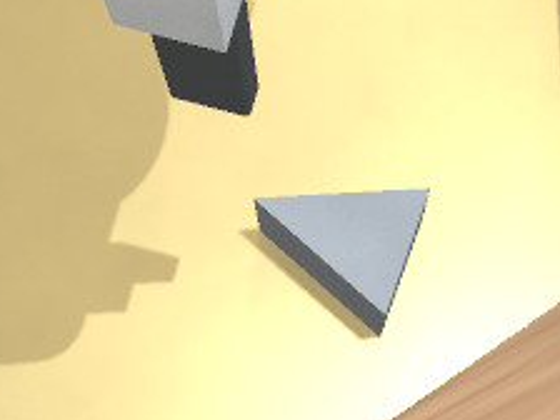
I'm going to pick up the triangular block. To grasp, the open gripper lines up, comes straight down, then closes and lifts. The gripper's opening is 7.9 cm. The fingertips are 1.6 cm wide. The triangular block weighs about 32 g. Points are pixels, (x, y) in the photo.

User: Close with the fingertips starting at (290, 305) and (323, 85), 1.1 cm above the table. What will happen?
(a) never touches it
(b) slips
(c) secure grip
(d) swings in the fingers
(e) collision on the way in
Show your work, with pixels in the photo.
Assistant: Way in: clear.
The fingers overlap it by 2.0 cm from their tips.
Width at the pads: 1.8 cm
Once gripped, the pads press on it about 25° from head-on.
Weight: about 32 g
Center of mass: (355, 248), 1.9 cm horizontally from the middle of where it's gripped
The pads can hold that.
Answer: c
